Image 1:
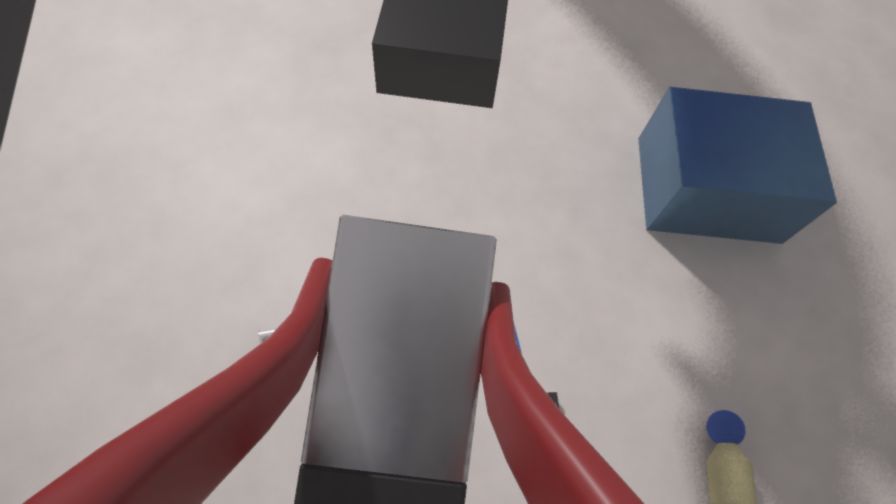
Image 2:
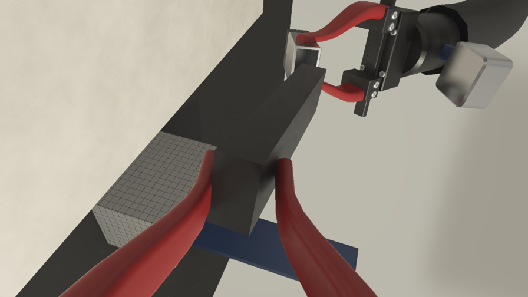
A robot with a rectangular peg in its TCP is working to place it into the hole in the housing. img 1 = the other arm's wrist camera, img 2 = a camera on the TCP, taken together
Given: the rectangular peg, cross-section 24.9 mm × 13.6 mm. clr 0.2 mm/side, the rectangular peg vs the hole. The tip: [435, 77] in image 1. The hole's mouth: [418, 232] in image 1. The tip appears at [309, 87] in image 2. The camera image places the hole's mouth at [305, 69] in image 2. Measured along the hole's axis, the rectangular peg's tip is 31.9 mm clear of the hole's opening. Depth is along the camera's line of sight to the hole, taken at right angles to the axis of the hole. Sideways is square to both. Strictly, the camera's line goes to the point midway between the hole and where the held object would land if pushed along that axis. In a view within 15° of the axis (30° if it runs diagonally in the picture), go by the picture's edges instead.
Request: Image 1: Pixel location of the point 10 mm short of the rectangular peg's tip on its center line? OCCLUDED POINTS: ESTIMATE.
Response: [442, 42]
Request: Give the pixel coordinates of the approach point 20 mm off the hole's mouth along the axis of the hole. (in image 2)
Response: [309, 79]
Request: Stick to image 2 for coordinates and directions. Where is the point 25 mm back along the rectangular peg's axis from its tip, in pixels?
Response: [299, 101]
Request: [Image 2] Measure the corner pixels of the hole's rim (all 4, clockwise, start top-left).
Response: [296, 48], [319, 50], [312, 88], [291, 87]
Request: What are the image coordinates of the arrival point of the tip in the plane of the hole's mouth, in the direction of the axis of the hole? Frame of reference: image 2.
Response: [302, 70]
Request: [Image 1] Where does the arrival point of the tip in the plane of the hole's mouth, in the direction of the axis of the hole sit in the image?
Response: [413, 233]
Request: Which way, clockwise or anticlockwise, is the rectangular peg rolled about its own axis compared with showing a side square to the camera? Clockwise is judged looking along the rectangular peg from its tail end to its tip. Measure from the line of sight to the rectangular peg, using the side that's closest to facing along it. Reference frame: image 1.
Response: Clockwise
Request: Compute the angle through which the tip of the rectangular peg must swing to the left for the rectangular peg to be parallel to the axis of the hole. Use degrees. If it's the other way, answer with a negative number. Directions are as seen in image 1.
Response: -2
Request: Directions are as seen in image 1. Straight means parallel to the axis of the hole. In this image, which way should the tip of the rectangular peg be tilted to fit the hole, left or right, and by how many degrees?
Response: Right, 2 degrees
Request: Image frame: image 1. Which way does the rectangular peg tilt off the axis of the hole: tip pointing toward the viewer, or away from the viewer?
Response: Toward
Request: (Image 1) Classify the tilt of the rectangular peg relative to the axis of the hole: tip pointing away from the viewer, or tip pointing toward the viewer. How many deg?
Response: 20° toward
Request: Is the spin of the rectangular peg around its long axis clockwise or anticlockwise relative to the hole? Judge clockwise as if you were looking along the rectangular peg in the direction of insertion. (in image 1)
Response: Clockwise
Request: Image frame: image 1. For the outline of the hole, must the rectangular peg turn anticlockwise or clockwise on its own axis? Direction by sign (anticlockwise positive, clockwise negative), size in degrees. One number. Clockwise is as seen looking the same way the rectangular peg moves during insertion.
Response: 4
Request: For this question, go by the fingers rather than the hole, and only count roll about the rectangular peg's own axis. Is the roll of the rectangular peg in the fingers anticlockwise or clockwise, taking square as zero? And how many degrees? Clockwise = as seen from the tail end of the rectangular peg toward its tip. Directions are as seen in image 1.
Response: 3° clockwise
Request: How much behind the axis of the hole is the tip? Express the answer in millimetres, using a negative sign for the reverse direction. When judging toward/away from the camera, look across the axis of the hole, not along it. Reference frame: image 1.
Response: 2
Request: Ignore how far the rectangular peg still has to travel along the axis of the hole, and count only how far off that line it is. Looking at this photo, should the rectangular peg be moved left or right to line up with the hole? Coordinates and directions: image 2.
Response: It should be moved right.
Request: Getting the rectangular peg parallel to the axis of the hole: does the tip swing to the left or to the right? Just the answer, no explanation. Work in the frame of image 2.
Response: Left
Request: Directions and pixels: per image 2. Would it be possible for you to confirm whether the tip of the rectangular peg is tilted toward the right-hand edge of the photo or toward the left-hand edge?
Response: It is tilted toward the right-hand edge.
